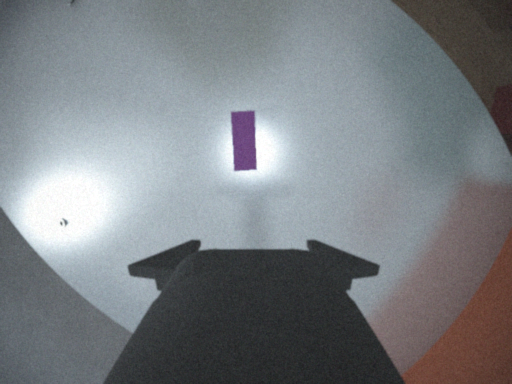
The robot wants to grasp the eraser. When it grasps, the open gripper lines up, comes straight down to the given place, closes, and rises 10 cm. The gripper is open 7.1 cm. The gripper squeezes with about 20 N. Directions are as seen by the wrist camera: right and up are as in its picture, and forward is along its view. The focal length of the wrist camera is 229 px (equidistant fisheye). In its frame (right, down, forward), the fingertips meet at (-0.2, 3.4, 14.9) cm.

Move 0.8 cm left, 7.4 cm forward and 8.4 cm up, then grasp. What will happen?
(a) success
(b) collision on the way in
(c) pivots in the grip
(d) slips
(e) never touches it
a

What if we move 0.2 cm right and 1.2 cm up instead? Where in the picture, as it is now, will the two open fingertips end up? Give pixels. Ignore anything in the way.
(203, 224) and (310, 224)

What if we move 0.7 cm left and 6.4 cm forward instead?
(209, 227) and (284, 227)

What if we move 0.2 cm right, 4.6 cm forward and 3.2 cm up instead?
(215, 194) and (297, 194)

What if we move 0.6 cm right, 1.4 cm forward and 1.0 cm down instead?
(213, 252) and (309, 251)

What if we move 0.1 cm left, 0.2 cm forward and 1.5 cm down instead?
(201, 262) and (303, 262)

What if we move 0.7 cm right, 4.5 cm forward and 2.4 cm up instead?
(220, 203) and (303, 203)

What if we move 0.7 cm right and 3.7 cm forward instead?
(219, 233) and (304, 232)

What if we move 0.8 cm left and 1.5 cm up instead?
(189, 220) and (295, 220)
